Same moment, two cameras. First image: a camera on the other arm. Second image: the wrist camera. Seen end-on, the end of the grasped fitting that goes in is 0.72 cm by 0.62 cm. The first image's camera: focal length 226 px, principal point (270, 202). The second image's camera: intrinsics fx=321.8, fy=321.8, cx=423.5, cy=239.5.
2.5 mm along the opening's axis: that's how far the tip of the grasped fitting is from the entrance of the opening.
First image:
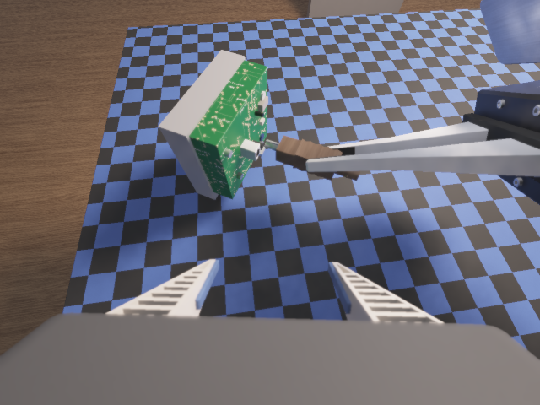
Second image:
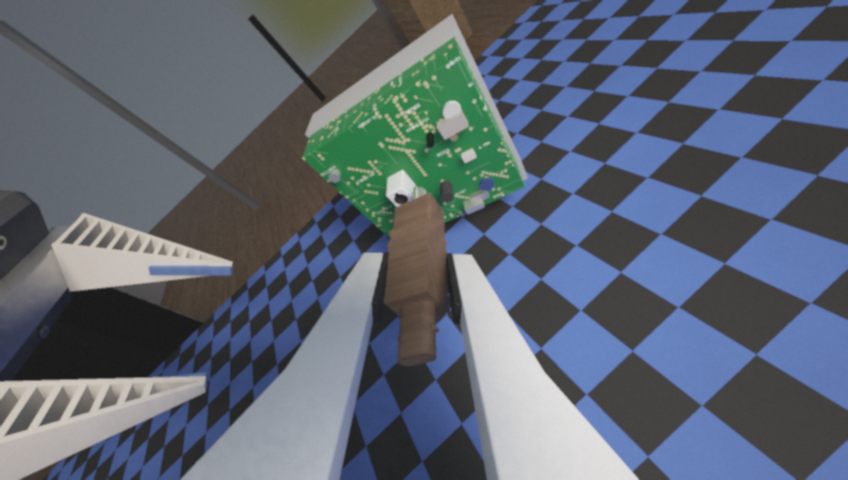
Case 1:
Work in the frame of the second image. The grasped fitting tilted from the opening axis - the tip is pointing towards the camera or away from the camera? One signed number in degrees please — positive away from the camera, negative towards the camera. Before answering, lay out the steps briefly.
Tip at (419, 192)
50 mm back along its center line: (417, 291)
If it were straight, that would be at (422, 293)
The difference has a component of 1.7 px towards the camera
At about 1.62 px/mm, that's 1.7 / 1.62 = 1.0 mm
Its tail end leans asin(1.0 / 50) = 1° that way, so its tip points away from the camera
Answer: 1
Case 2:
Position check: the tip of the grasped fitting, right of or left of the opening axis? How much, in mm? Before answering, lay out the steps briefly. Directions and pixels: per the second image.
Tip at (419, 192), opening at (401, 199)
Gap along the axis ≈ 2.5 mm
Pushed straight in, it lands at (419, 189)
Its miss has a component of 18.4 px right
Scale that way ≈ 2.26 px/mm
Offset = 18.4 / 2.26 = 8.1 mm
Answer: right, 8.1 mm
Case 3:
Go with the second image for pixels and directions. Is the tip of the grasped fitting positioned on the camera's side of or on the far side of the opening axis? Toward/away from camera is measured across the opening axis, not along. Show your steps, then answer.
The second image: tip at (419, 192), opening at (401, 199)
The first image: tip at (266, 143), opening at (257, 152)
Let g be the gap along the axis, d the offset away from the second image's camera, and s the offset to the right in the second image
s ≈ 8.1 mm
In the second image it looks -3.1 mm out along the axis: 0.67 g + 0.74 d - 0.03 s = -3.1
In the first image it looks 3.8 mm out along the axis: 0.96 g + 0.1 d + 0.25 s = 3.8
Solving: g = 2.5 mm, d = -6.1 mm
Answer: camera's side
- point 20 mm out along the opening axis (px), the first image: (282, 161)
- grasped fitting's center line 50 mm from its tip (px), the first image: (328, 163)
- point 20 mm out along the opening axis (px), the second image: (400, 232)
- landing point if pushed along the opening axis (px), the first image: (263, 142)
